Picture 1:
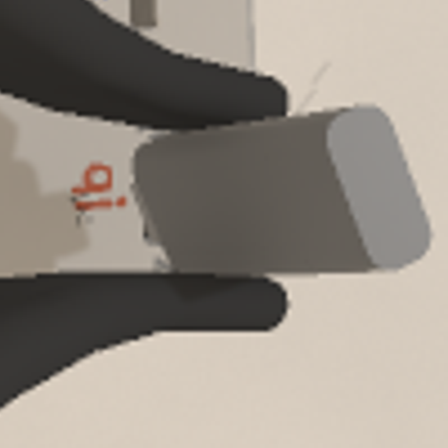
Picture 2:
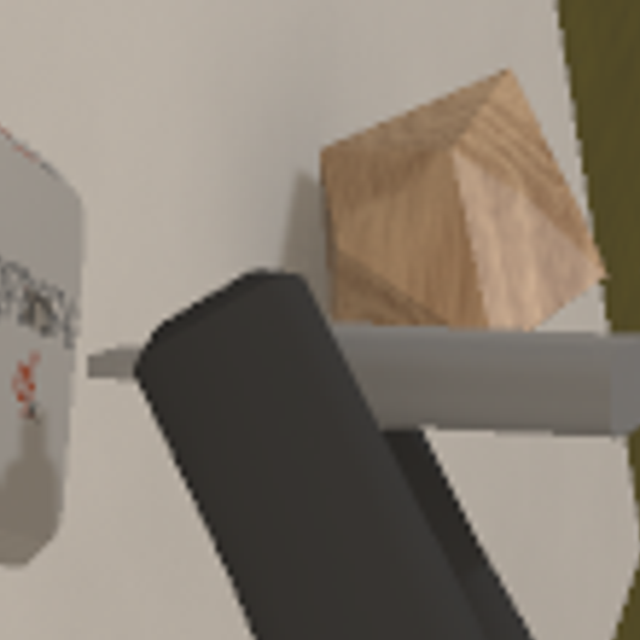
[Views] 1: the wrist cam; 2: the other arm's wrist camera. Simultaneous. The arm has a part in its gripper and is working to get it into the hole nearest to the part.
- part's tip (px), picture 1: (148, 210)
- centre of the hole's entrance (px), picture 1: (155, 201)
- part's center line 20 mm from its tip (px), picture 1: (258, 199)
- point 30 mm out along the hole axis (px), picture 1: (335, 236)
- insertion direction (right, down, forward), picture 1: [-0.69, -0.13, 0.71]
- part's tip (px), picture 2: (103, 362)
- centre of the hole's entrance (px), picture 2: (39, 313)
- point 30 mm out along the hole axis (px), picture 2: (456, 329)
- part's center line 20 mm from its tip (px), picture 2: (370, 373)
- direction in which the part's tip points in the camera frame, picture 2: [-0.95, -0.05, 0.31]
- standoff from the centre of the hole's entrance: 5.0 mm
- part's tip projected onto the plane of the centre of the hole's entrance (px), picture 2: (35, 359)
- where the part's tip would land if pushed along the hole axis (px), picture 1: (121, 205)
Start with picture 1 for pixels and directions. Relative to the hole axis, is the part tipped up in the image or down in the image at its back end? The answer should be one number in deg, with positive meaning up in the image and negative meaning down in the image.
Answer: 7.6
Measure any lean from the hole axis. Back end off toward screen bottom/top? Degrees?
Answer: Toward screen top, 7.6°
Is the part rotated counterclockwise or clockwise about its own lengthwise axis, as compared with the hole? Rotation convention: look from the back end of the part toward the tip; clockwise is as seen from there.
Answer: counterclockwise
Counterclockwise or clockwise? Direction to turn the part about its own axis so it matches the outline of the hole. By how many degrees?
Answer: 15.8 degrees clockwise
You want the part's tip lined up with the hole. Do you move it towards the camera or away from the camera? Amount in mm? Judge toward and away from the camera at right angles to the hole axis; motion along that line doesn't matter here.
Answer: 3.1 mm away
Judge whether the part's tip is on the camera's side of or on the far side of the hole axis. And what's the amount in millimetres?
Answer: 3.1 mm to the camera's side
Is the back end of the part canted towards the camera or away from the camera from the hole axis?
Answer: towards
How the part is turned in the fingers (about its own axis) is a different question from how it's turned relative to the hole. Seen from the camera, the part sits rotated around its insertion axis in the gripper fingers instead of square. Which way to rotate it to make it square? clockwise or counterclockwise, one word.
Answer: clockwise
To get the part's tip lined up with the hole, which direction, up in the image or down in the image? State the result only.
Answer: up
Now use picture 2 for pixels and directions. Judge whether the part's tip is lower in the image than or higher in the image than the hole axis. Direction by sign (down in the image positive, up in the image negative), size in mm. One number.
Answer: 3.2
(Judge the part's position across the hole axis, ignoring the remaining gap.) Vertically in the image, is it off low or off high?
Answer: Low
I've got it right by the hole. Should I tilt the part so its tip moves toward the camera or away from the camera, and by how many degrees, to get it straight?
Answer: Tip toward the camera, 8.3°
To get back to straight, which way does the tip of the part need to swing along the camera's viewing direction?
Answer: Toward the camera
